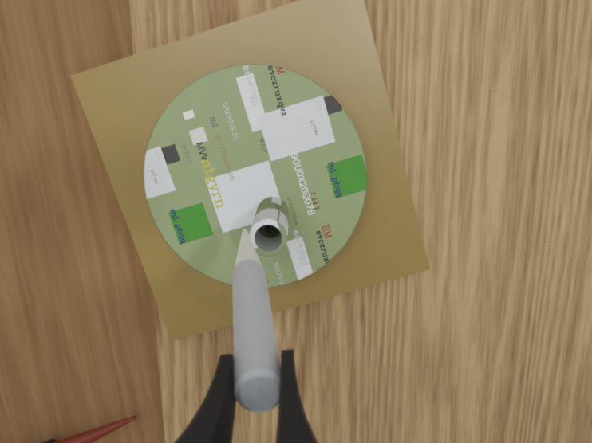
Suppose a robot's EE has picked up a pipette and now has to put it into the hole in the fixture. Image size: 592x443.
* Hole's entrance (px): (268, 238)
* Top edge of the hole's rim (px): (268, 224)
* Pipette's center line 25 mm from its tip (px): (246, 253)
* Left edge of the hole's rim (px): (254, 238)
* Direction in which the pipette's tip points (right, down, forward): [-0.08, -0.36, 0.93]
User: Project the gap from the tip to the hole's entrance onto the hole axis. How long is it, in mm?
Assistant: Unclear when looking along the axis: probably 0 to 14 mm. A look from the side would help.
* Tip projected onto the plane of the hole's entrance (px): (246, 226)
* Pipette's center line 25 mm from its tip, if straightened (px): (238, 249)
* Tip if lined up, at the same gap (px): (267, 244)
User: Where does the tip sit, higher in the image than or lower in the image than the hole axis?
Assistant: Higher
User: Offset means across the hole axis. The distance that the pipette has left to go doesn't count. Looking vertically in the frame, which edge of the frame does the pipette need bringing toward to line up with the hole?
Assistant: The bottom edge
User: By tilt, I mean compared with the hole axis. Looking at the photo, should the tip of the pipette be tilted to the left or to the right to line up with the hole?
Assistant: To the right.
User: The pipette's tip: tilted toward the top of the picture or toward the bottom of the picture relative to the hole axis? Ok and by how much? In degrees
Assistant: 3° up
